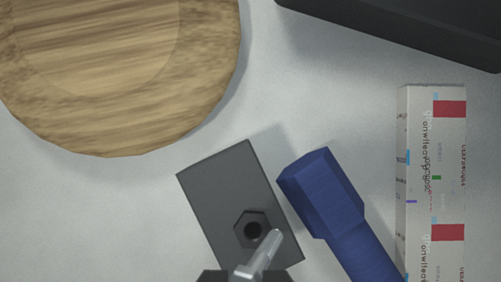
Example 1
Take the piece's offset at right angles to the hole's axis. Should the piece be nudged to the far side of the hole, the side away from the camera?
No
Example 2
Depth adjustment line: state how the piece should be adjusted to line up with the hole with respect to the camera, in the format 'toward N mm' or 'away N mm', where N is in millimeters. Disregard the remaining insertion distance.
toward 3.3 mm
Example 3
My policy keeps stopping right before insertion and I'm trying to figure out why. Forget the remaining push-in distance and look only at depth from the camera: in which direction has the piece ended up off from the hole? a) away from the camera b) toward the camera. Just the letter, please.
a
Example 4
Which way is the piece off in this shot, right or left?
It's off to the right.
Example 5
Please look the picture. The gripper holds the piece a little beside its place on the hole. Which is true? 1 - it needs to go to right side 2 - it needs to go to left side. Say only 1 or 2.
2
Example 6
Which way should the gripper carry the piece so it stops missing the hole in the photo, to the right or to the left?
It should carry it to the left.
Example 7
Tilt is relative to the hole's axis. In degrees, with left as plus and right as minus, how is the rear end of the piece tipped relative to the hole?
+24°
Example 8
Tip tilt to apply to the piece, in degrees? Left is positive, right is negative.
+24°
